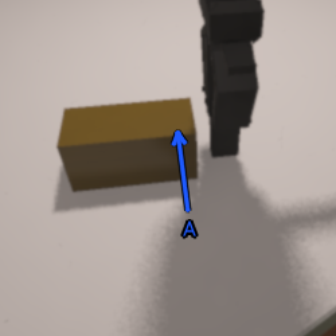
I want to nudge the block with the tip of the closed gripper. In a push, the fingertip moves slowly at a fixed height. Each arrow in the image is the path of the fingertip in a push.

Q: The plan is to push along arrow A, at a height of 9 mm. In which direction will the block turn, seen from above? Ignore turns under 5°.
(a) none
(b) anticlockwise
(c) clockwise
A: b

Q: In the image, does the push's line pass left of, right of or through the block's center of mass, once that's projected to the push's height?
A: Right of it

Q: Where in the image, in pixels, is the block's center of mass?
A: [132, 144]

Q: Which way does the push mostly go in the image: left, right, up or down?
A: up
